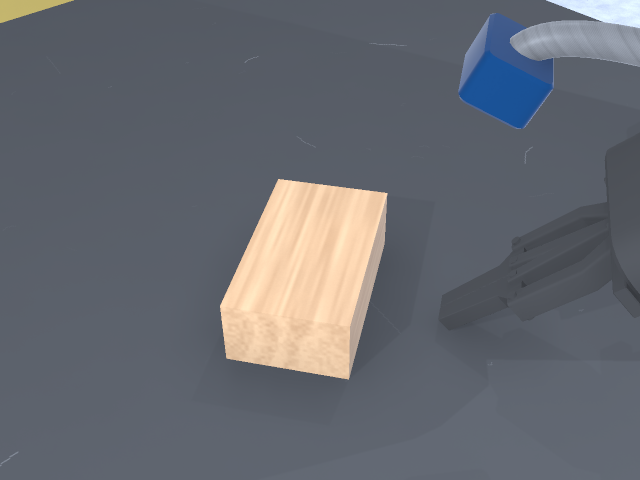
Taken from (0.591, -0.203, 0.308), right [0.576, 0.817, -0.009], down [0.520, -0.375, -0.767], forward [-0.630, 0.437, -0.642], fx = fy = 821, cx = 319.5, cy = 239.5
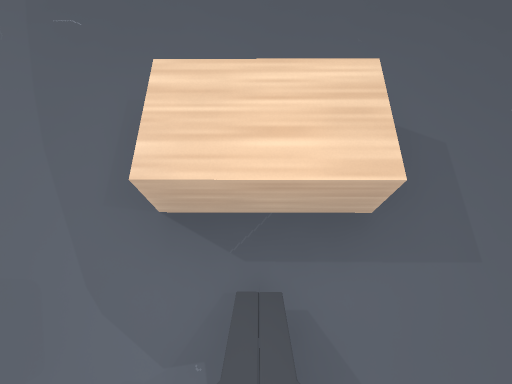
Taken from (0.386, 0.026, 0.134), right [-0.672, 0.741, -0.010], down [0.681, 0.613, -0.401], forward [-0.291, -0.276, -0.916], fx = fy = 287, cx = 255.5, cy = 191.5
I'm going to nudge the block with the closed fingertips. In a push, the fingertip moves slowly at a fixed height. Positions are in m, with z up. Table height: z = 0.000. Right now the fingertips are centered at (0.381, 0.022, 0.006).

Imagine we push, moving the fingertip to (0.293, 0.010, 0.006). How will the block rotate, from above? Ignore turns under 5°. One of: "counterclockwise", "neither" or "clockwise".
counterclockwise
